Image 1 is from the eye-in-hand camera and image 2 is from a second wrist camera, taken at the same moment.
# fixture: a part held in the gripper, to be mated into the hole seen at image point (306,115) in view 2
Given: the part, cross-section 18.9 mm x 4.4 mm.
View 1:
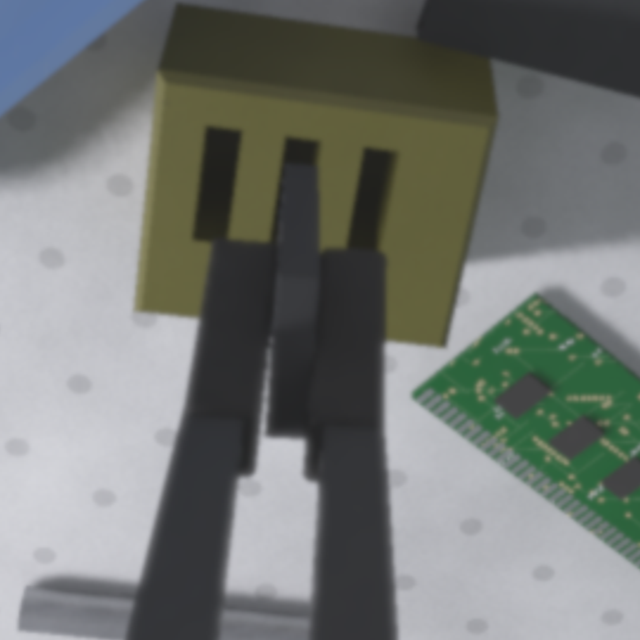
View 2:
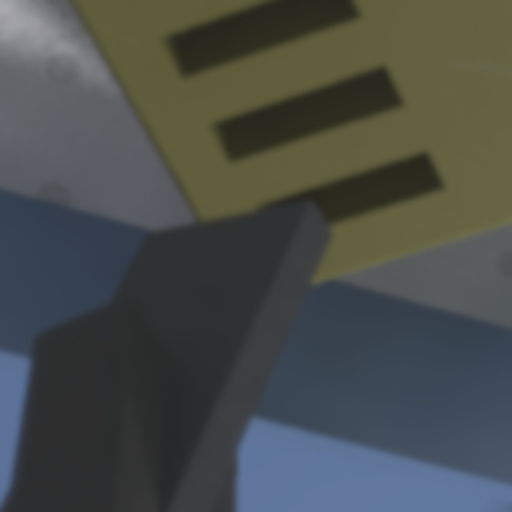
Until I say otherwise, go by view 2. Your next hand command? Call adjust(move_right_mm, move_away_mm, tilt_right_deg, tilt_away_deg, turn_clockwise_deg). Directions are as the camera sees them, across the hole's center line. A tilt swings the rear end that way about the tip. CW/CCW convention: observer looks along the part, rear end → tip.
adjust(5.0, -2.5, 13, -8, 3)
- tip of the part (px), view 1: (296, 232)
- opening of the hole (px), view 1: (294, 196)
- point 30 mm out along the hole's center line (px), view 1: (282, 324)
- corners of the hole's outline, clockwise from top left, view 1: (285, 135), (322, 140), (303, 254), (267, 250)
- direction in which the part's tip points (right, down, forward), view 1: [-0.09, -0.24, 0.97]
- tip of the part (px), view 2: (239, 231)
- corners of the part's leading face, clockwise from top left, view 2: (148, 230), (312, 197), (333, 232), (170, 264)
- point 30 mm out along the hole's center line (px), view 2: (284, 302)
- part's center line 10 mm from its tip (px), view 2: (204, 303)
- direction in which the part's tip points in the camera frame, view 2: [0.29, -0.63, 0.72]
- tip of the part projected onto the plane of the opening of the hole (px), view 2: (254, 128)
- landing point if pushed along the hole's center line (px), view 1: (302, 164)
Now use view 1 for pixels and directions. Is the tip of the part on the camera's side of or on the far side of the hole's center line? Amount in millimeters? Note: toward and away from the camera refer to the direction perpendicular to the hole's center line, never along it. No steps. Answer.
5.6 mm to the camera's side
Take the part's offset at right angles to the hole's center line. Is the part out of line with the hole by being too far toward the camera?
Yes
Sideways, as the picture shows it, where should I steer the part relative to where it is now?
Further left
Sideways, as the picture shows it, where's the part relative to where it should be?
Too far right
